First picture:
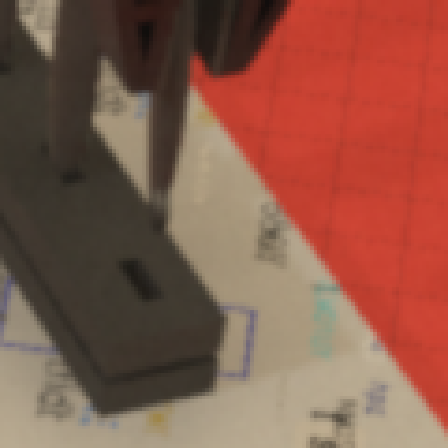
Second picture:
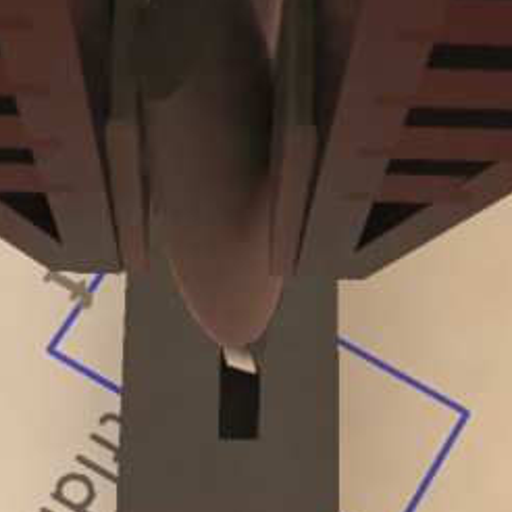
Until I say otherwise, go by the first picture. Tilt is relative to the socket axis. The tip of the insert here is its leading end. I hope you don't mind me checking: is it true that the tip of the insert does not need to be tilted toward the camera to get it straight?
No
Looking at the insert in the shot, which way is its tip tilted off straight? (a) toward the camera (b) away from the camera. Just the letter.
b
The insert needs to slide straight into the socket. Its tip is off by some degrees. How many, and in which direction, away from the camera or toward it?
10.0 degrees, away from the camera.
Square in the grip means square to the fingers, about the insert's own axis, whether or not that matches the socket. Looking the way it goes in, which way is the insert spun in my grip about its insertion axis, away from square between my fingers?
Clockwise
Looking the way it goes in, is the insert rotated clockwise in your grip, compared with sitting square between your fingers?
Yes
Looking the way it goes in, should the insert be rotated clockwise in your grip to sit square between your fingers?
No
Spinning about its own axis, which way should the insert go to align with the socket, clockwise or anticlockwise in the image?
It should go anticlockwise.
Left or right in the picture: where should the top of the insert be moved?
Right
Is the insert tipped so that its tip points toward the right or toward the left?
Its tip points toward the right.
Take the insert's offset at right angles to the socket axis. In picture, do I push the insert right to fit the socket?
No
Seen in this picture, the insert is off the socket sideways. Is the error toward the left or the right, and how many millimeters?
Toward the right, 1.0 mm
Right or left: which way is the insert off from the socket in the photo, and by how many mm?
Right, 1.0 mm
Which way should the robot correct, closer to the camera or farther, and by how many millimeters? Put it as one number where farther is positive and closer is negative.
-1.9 mm
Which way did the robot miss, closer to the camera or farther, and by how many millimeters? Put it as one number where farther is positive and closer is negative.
+1.9 mm
